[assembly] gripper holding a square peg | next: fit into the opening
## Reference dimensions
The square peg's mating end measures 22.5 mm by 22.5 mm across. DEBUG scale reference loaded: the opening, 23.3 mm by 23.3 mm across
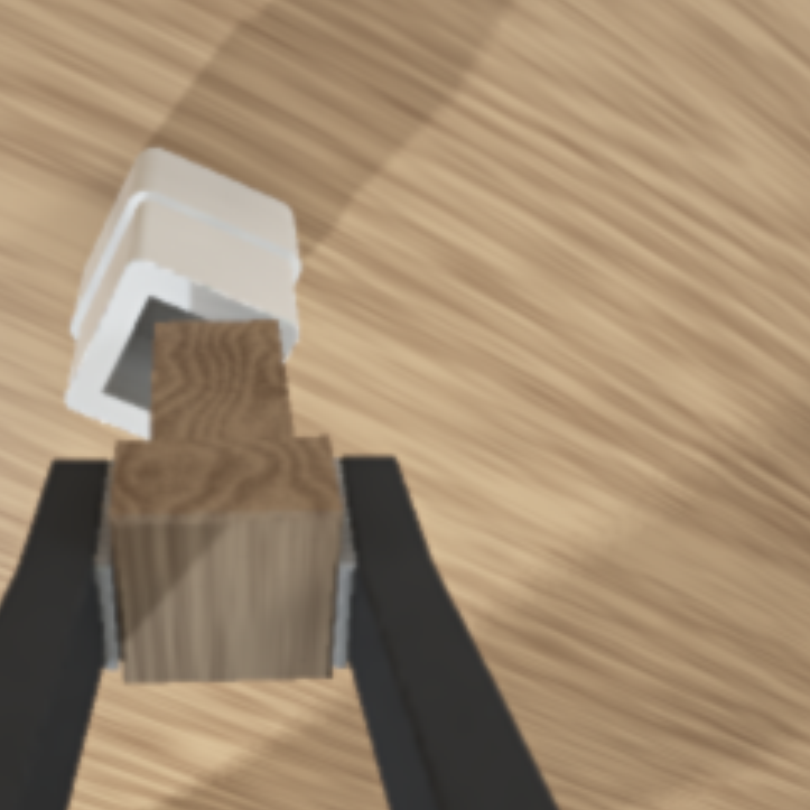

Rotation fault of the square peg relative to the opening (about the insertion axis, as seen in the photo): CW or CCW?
CCW
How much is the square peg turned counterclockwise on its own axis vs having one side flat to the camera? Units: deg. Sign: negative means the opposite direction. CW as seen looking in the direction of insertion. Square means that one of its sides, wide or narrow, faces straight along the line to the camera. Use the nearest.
-2
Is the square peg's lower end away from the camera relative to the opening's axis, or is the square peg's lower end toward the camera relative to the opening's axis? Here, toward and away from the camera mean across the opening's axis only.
toward
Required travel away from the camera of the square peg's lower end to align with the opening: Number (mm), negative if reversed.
2.5
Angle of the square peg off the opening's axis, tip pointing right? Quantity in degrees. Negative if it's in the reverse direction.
-1
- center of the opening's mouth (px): (180, 367)
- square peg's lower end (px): (217, 374)
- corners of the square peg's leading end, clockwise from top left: (154, 322), (278, 319), (276, 424), (159, 426)
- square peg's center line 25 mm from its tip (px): (220, 446)
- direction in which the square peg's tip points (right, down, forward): [-0.04, -0.61, 0.79]
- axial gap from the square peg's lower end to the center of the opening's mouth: 6.9 mm
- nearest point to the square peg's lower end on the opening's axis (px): (179, 385)
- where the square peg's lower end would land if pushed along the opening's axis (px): (217, 357)
